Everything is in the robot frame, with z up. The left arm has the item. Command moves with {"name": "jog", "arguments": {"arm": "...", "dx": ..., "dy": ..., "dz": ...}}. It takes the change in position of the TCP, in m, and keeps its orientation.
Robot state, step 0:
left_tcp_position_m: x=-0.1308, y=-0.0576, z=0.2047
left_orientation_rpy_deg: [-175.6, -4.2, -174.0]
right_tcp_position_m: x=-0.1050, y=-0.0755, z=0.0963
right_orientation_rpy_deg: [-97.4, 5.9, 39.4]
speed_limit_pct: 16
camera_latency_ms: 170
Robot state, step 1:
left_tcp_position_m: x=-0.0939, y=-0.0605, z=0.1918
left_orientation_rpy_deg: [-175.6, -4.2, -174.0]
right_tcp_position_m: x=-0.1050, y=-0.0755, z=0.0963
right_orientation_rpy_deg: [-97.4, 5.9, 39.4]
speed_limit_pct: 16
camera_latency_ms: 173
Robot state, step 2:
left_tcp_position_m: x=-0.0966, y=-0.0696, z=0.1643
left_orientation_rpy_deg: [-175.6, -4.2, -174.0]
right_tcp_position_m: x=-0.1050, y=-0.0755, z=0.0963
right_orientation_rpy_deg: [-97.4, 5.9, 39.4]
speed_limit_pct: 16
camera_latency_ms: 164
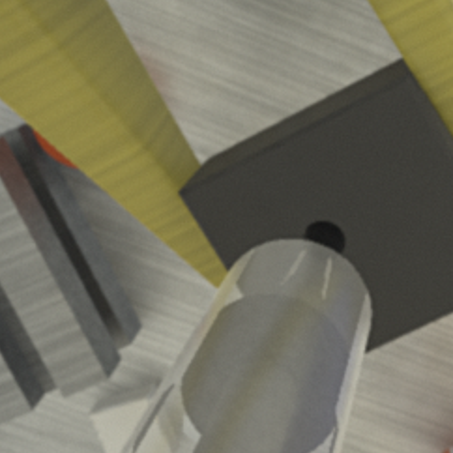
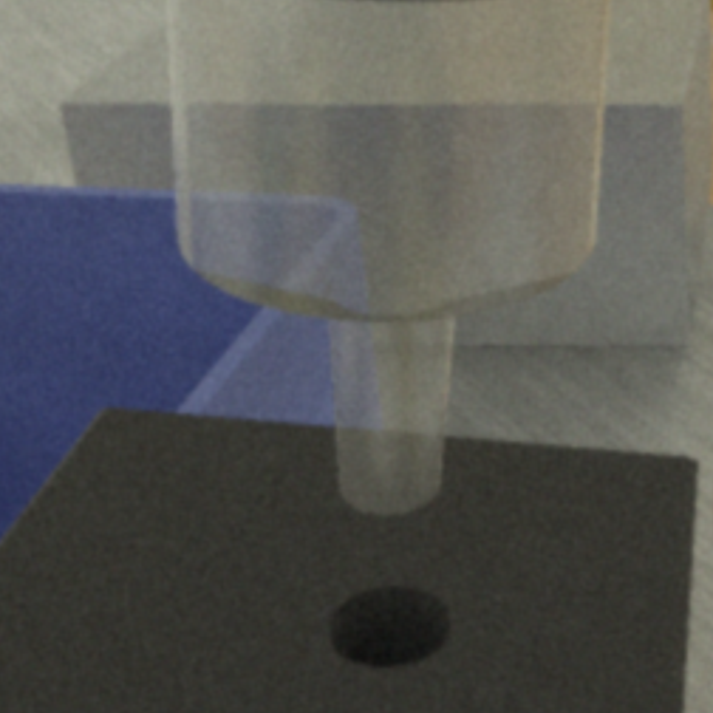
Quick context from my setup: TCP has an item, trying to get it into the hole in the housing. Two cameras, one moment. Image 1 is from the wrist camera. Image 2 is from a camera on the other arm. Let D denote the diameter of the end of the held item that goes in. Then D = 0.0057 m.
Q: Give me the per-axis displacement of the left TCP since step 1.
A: x=-0.0027, y=-0.0091, z=-0.0275

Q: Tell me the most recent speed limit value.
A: 16%
